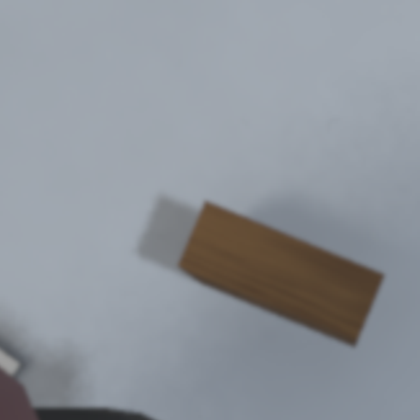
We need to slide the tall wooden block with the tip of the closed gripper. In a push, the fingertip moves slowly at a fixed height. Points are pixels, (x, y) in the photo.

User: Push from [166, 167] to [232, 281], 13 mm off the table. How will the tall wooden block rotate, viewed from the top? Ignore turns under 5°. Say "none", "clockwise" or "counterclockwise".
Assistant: counterclockwise
